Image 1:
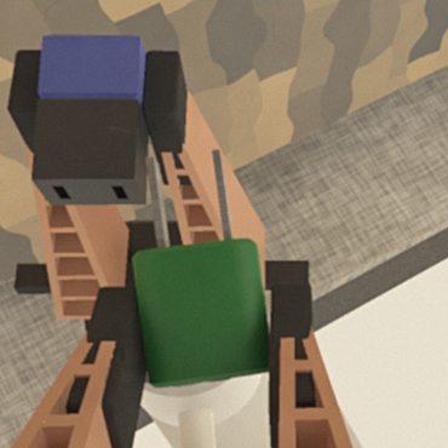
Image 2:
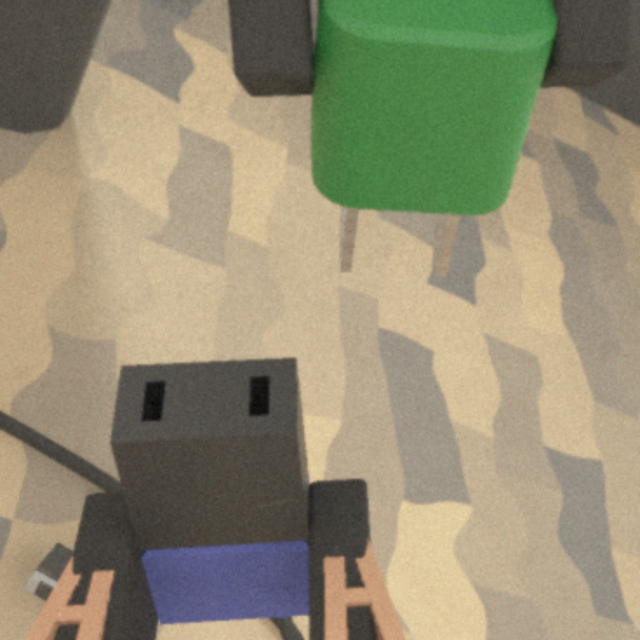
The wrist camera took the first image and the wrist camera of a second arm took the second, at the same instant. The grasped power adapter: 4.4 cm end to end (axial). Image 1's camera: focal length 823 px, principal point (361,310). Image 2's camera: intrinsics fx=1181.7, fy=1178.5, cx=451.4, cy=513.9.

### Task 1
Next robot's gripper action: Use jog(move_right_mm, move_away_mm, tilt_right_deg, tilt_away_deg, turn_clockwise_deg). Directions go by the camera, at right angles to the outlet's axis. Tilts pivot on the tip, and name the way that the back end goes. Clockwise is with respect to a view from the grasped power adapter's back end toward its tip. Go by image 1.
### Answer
jog(-18.5, 27.8, -10, -13, 0)
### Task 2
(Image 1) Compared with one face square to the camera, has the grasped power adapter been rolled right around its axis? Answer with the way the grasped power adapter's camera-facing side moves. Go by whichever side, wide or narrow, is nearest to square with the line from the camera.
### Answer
no
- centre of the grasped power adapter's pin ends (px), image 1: (184,155)
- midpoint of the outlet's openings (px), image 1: (91,192)
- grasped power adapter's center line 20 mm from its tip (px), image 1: (197,255)
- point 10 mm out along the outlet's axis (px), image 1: (88,234)
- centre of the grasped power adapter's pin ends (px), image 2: (392,257)
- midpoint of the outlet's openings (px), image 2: (206,398)
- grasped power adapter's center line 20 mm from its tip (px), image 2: (410,148)
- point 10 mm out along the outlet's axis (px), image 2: (194,333)
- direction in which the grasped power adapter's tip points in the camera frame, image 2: [-0.16, 0.46, 0.87]
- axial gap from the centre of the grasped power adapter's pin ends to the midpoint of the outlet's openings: 0.003 m
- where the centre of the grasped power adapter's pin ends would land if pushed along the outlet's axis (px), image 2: (392,274)
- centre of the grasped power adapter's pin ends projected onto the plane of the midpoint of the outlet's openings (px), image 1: (184,143)
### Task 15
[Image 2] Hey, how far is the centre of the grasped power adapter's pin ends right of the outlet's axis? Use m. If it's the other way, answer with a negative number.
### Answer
+0.025
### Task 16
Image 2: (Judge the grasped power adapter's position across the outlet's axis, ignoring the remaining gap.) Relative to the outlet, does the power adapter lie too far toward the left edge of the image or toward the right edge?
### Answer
It lies too far toward the right edge.
